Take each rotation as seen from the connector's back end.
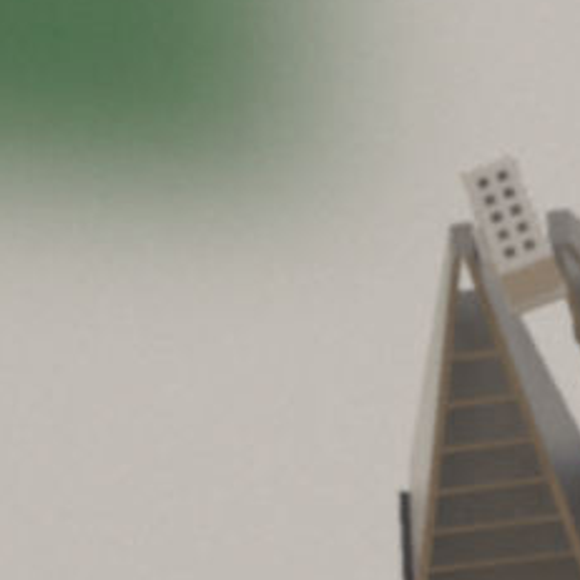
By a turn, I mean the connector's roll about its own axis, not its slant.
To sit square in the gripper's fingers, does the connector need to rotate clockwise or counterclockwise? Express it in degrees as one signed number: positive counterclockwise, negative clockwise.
15
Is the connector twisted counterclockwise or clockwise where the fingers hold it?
clockwise
